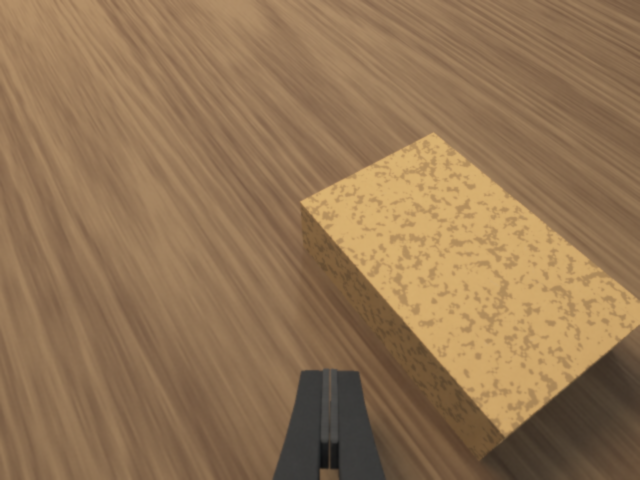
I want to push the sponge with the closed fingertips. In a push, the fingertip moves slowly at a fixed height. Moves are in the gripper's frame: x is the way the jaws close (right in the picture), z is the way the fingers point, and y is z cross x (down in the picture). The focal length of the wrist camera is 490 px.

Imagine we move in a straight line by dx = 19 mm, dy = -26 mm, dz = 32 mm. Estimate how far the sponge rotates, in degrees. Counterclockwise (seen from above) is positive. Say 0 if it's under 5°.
-21
